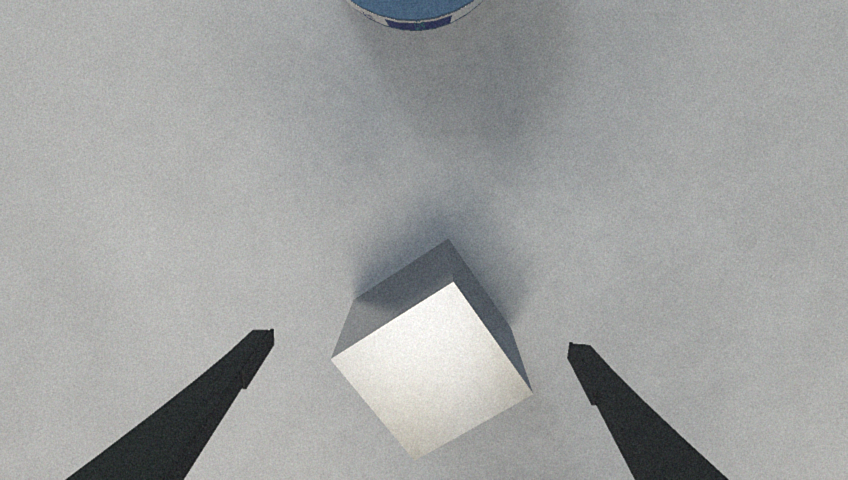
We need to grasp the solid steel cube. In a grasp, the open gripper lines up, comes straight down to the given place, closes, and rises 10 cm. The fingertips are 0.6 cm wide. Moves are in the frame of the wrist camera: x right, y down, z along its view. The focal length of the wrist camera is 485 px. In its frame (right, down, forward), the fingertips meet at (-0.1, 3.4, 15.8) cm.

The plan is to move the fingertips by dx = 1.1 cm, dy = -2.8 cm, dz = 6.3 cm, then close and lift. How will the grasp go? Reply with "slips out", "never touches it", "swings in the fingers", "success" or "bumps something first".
slips out

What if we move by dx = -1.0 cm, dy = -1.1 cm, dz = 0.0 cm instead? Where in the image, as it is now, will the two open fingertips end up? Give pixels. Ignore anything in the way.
(243, 303) and (537, 317)

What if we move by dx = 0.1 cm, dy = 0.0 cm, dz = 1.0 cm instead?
(286, 330) and (562, 343)

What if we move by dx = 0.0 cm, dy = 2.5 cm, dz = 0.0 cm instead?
(273, 411) and (566, 425)

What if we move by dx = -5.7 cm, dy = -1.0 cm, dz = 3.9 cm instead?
(164, 293) and (399, 304)

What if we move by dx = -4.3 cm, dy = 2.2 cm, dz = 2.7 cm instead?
(184, 380) and (435, 391)

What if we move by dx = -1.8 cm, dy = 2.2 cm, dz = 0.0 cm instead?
(218, 405) and (512, 418)

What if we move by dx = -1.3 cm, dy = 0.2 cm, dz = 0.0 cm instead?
(236, 342) and (529, 355)

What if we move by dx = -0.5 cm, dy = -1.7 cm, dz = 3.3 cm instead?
(287, 276) and (530, 287)
